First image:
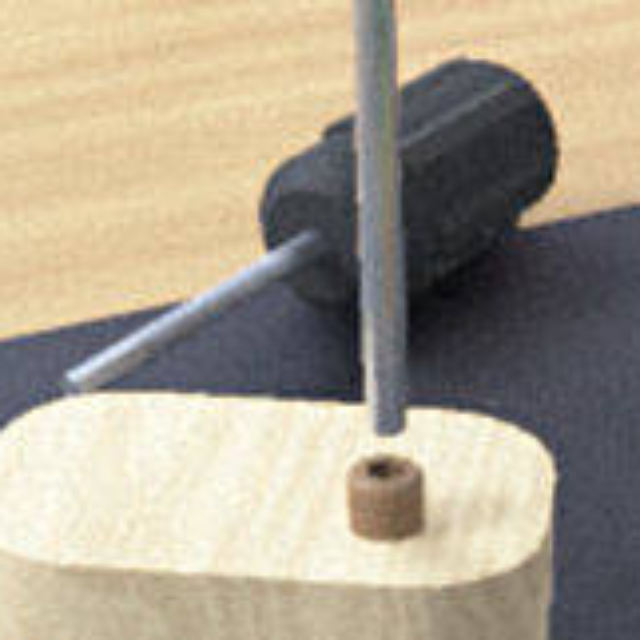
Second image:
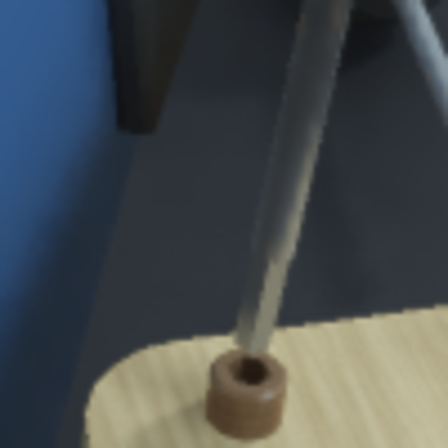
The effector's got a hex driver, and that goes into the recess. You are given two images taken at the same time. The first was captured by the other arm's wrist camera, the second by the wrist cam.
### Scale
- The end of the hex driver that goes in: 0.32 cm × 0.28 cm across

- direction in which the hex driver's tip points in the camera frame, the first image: [0.01, 0.85, 0.53]
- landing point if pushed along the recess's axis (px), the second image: (248,371)
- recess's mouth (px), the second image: (249,370)
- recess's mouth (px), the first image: (385,469)
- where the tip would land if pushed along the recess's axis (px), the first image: (387,469)
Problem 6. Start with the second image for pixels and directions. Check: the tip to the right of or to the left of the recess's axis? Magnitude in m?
0.000 m
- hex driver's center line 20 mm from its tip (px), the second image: (295,147)
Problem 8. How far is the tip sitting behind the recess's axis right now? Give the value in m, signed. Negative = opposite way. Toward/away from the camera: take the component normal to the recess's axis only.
0.000
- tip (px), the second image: (251,341)
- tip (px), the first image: (387,431)
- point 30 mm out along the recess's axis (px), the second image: (291,58)
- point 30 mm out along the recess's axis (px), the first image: (385,96)
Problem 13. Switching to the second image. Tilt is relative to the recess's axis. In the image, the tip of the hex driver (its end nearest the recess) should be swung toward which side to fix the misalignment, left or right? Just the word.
right
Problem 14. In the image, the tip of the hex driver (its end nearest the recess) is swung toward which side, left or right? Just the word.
left
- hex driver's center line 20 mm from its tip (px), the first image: (379,178)
